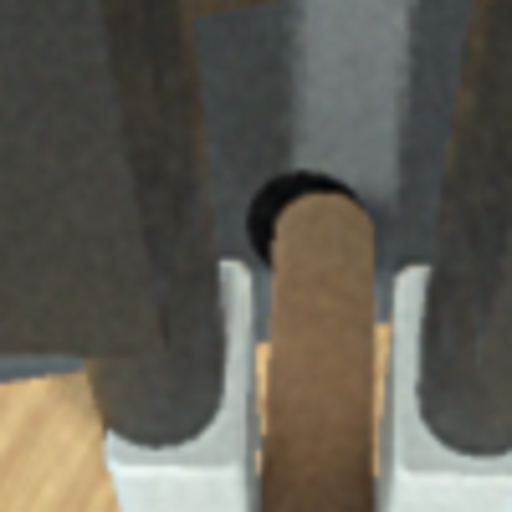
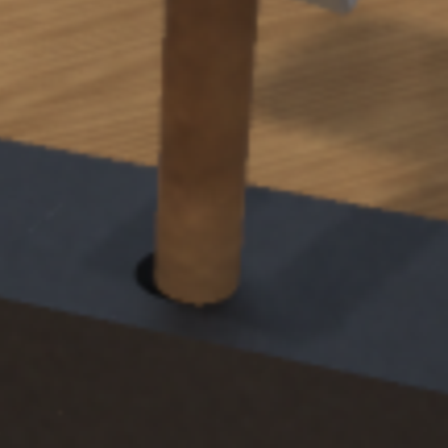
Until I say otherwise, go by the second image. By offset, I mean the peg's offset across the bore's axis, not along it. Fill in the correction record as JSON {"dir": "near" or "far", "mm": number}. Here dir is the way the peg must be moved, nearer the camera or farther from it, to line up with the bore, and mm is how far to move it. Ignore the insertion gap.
{"dir": "far", "mm": 1.5}
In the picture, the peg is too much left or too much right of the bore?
Too much right
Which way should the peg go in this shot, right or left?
It should go left.
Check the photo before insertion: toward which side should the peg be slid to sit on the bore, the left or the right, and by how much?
The left, 1.1 mm
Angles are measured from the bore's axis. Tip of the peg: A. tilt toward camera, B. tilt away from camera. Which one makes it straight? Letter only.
A
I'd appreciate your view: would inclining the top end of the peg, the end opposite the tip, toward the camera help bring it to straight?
No
